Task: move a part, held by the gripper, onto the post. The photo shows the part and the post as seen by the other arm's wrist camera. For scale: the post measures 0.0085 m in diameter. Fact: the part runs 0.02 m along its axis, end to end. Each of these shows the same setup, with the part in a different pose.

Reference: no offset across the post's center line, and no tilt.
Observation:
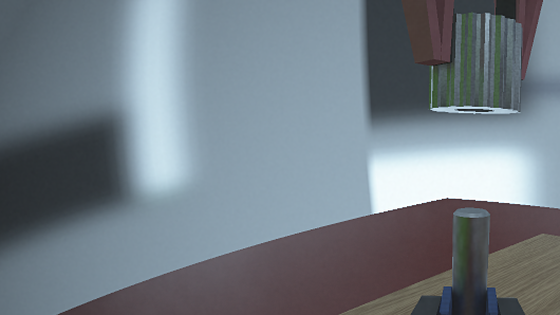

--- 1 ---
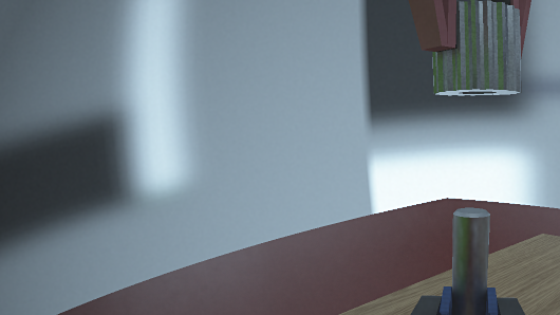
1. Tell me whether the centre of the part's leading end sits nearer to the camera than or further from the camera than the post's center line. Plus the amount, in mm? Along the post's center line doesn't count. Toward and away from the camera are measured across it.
4.0 mm further

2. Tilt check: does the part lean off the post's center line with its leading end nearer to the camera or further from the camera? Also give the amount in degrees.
3 deg further
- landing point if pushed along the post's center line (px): (474, 207)

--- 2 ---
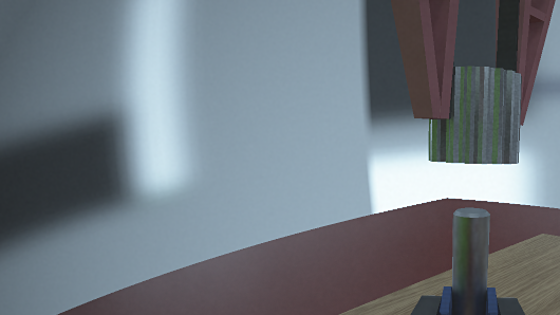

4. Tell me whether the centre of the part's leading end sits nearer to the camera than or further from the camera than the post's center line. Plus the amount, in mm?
0.1 mm nearer

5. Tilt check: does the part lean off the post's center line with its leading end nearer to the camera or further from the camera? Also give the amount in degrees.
0 deg
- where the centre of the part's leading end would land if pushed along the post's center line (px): (472, 210)

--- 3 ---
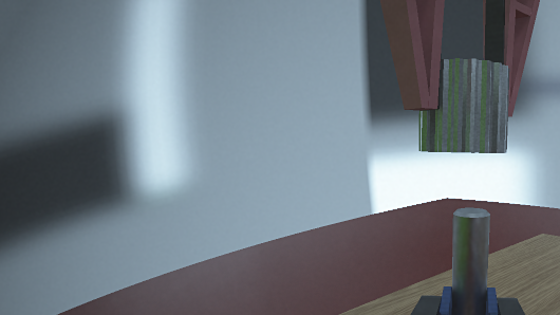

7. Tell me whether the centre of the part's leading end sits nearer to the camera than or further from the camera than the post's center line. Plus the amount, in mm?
2.5 mm further

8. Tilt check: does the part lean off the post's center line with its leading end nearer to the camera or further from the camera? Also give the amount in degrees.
0 deg
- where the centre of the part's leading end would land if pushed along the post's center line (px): (461, 208)

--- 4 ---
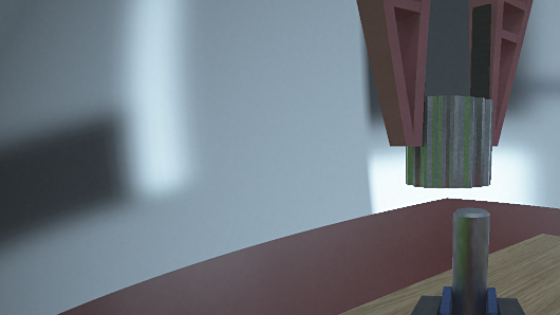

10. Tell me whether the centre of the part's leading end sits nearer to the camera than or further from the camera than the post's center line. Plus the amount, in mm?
4.1 mm further

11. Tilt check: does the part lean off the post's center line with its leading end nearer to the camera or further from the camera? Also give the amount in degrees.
0 deg
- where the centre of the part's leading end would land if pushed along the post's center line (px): (448, 206)

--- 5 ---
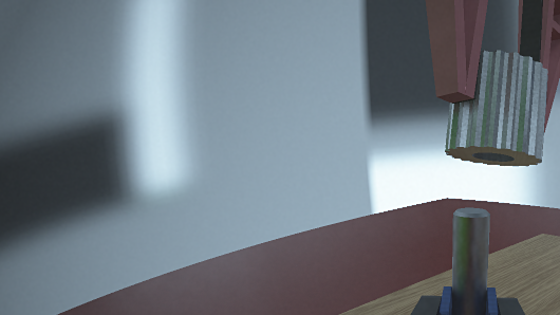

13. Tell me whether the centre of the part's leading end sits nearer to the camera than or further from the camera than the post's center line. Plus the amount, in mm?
6.4 mm nearer

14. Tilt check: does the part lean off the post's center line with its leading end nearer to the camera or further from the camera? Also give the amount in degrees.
13 deg nearer
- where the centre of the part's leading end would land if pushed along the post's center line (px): (491, 216)

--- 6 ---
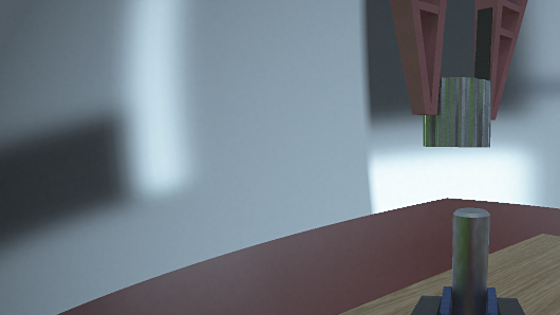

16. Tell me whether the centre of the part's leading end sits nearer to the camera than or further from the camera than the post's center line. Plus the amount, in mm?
29.9 mm further

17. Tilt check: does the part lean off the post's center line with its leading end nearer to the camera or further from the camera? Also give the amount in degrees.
0 deg
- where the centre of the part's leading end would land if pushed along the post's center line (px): (455, 192)

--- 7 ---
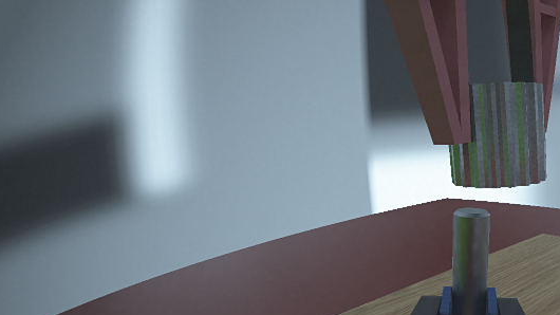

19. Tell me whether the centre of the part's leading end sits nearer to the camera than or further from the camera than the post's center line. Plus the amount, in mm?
5.0 mm nearer

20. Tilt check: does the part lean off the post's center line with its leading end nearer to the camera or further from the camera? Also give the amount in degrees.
4 deg further
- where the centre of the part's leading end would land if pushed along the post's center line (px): (497, 215)
